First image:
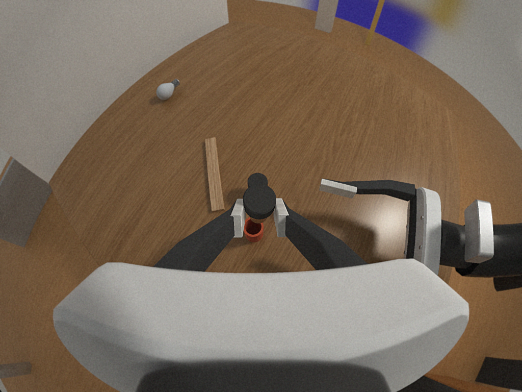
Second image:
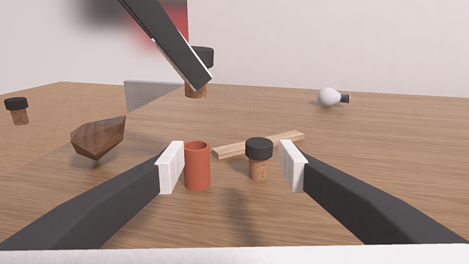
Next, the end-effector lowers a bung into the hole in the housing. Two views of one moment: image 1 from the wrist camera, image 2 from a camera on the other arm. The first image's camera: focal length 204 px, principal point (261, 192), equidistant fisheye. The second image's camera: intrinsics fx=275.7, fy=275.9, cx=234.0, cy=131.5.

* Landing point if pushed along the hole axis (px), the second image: (197, 148)
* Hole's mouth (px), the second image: (196, 145)
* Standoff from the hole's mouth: 46.1 mm

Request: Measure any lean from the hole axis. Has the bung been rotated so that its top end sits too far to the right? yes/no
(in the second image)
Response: yes

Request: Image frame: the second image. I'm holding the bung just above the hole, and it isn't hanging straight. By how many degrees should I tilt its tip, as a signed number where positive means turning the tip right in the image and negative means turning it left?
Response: 3°
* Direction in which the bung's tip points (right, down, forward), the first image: [-0.04, 0.44, 0.90]
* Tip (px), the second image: (195, 95)

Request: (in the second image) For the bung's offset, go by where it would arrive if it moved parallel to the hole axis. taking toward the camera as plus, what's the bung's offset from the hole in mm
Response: +6.5 mm
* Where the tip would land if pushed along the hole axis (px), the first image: (258, 226)
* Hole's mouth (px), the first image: (253, 226)
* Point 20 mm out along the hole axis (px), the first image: (252, 222)
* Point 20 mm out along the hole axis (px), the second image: (195, 124)
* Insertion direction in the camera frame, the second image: [-0.01, 0.94, 0.35]

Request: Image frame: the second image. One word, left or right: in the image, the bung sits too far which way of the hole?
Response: right

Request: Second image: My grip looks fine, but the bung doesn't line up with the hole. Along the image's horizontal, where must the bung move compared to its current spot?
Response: To the left of it.
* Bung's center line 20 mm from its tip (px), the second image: (196, 70)
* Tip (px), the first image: (258, 214)

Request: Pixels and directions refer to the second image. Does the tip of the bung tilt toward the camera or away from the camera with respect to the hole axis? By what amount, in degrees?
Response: 1° away

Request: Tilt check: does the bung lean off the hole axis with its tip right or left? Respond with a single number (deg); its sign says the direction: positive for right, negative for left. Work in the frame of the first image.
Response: -2

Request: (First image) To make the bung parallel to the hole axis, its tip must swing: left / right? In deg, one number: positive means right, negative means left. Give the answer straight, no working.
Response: +2
